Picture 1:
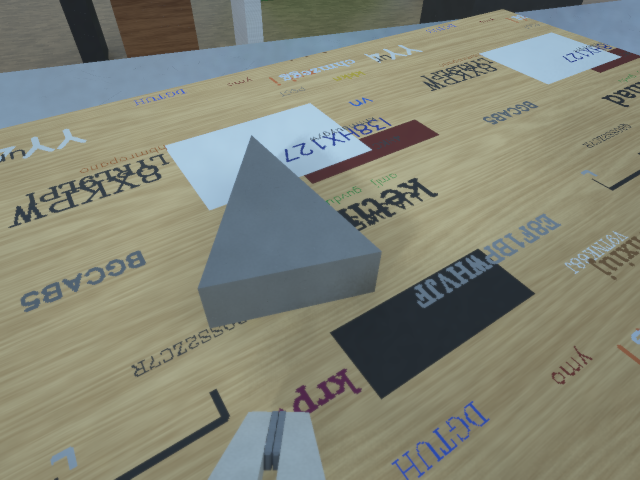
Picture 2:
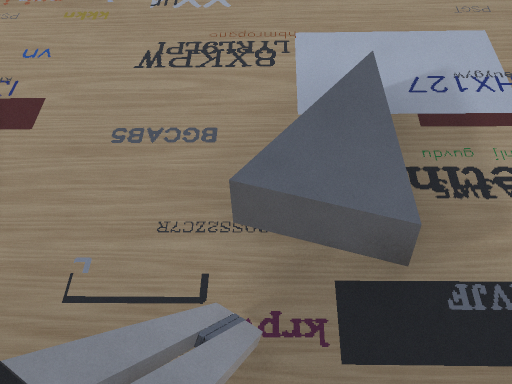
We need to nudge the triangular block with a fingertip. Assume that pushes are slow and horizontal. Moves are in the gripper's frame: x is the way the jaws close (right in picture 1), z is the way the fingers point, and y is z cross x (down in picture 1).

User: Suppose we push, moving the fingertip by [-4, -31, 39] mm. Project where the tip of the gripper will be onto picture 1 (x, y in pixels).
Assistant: [278, 285]

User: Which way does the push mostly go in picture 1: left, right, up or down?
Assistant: up

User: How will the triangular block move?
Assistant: It slides along with almost no turn.
